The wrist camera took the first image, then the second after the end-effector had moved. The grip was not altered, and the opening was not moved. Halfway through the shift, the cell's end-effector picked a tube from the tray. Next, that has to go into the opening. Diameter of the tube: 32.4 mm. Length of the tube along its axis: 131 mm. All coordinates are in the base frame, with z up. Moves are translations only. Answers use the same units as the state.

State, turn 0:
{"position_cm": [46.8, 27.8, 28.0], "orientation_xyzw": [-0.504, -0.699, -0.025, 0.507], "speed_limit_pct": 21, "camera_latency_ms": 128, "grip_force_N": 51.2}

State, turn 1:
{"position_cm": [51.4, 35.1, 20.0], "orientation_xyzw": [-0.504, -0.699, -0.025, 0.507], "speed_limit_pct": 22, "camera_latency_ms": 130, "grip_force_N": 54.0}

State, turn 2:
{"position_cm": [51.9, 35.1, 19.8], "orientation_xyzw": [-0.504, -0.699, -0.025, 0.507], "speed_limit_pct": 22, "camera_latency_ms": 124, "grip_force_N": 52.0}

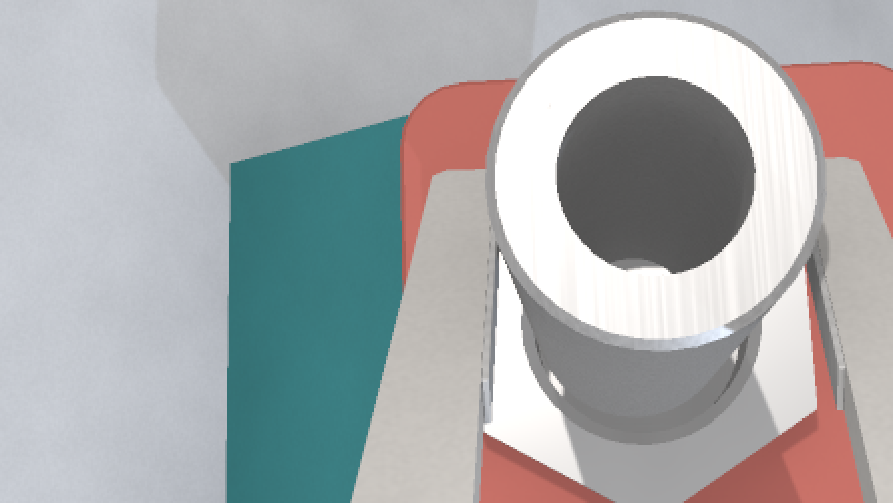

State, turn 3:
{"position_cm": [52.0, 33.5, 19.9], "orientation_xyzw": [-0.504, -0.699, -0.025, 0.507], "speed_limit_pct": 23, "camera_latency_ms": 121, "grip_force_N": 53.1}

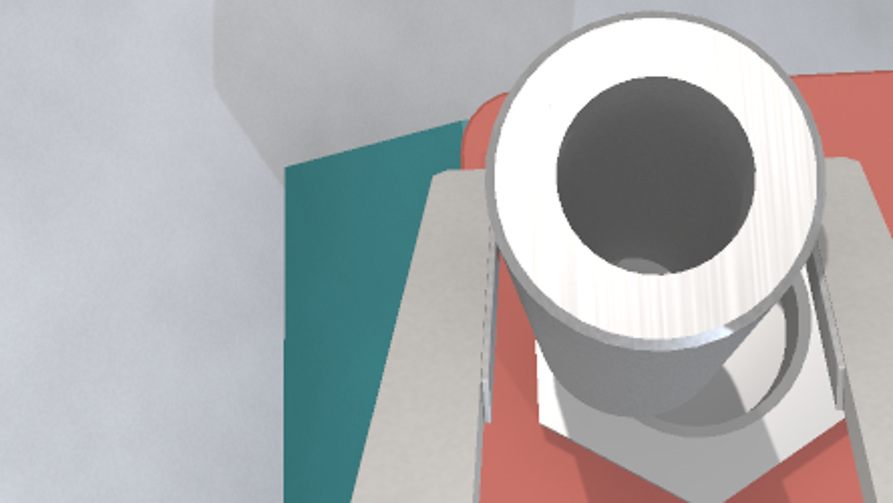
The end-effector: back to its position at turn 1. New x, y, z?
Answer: [51.4, 35.1, 20.0]

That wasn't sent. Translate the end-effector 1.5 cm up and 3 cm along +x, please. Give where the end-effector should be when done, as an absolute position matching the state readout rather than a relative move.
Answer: [55.0, 33.5, 21.4]

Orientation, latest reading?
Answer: [-0.504, -0.699, -0.025, 0.507]
